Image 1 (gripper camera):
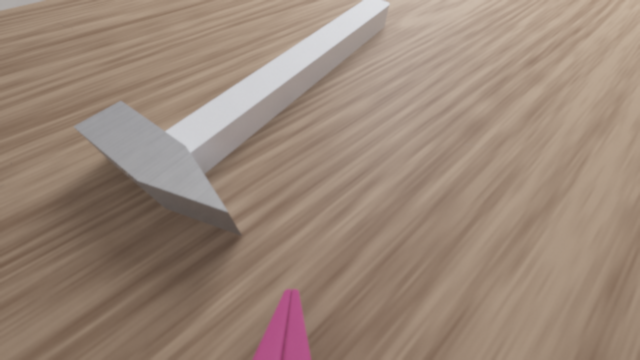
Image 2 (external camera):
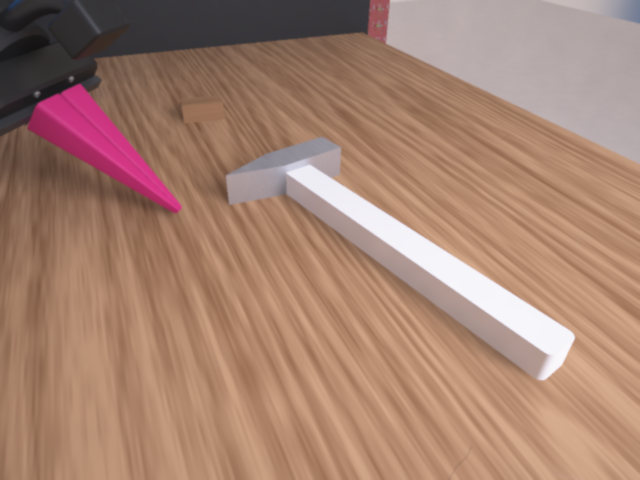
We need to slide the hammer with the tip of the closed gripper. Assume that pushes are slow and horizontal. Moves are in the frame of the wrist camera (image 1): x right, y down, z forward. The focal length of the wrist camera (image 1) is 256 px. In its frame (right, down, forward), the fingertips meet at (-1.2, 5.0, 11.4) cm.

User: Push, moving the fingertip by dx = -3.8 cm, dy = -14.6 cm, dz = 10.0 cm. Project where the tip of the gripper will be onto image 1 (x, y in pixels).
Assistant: (259, 65)

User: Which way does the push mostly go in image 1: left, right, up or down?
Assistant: up

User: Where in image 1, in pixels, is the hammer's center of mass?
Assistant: (182, 145)

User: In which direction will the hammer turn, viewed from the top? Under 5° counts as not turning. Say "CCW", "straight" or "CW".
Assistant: CCW
